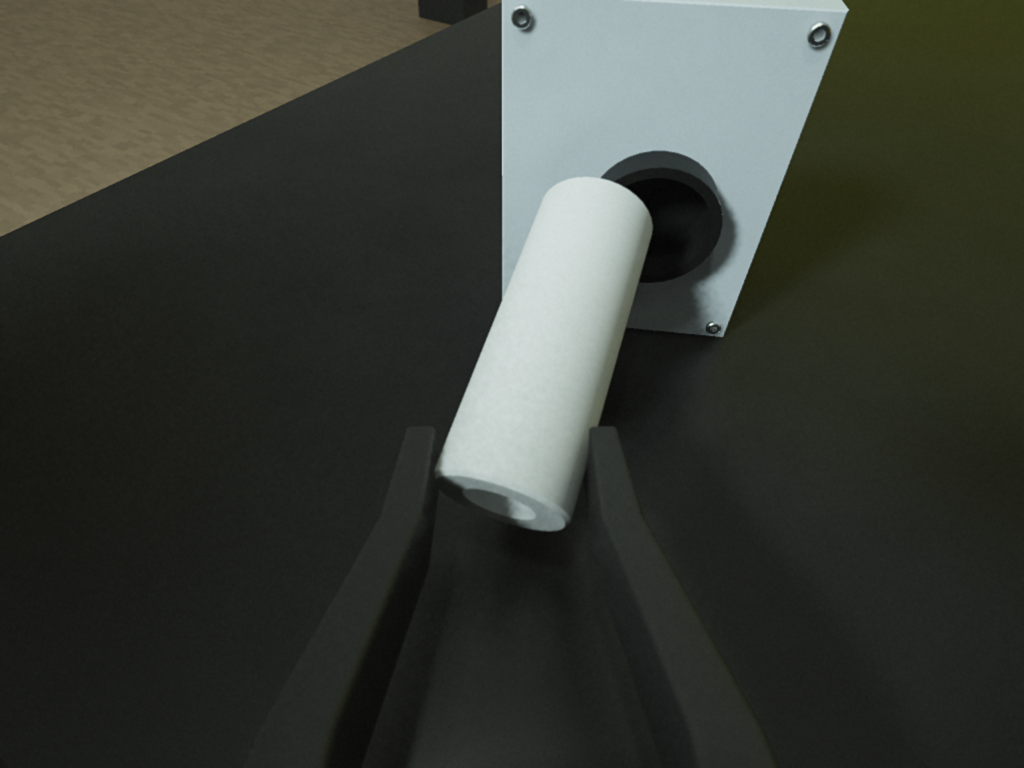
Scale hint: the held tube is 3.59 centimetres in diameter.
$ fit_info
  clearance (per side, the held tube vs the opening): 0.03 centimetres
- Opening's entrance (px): [652, 230]
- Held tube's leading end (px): [595, 222]
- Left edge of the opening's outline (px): [596, 232]
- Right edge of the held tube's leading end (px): [652, 229]
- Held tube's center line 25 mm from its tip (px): [574, 284]
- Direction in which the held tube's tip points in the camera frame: [0.31, -0.85, 0.43]
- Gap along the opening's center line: 5.7 mm
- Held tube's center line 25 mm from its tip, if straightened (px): [591, 270]
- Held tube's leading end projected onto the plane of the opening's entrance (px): [595, 212]

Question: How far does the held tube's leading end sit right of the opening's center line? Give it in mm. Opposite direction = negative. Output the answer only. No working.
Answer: -18.0

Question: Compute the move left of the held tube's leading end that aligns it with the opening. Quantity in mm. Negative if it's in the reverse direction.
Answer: -18.0

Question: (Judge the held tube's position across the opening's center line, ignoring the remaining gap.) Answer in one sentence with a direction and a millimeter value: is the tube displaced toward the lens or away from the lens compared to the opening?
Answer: It is displaced 7.4 mm toward the lens.

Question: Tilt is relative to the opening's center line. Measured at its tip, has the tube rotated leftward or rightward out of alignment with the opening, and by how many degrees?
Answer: Rightward, 13°

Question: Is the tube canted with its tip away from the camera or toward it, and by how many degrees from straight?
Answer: Tip toward the camera, 13°

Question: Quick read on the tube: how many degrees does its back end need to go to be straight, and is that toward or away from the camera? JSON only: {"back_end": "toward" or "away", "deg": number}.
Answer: {"back_end": "toward", "deg": 13}
